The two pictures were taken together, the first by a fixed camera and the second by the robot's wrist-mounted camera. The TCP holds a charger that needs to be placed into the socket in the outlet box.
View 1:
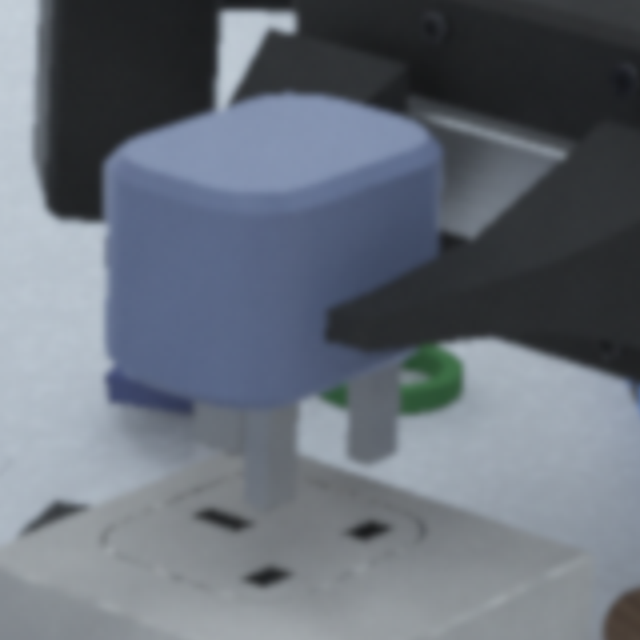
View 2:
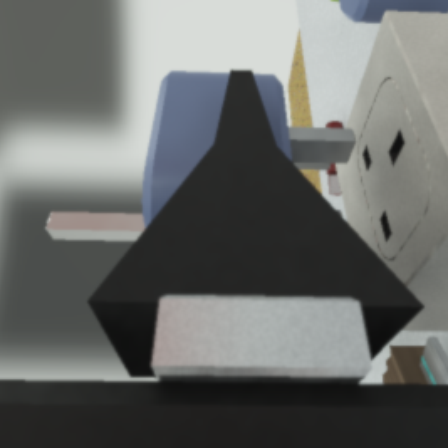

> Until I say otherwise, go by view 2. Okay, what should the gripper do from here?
It's lined up and straight, so slide it straight in.
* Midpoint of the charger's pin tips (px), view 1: (267, 462)
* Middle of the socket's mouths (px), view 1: (265, 534)
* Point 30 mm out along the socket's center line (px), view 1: (271, 330)
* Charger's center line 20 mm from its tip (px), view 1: (271, 324)
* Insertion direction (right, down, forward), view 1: [-0.07, 0.90, 0.44]
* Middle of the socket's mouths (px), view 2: (386, 167)
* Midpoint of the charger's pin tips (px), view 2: (343, 166)
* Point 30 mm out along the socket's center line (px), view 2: (266, 164)
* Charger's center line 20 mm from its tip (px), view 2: (263, 164)
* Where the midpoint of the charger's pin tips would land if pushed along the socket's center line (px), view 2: (386, 167)
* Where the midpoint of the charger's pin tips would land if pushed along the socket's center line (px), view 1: (265, 534)
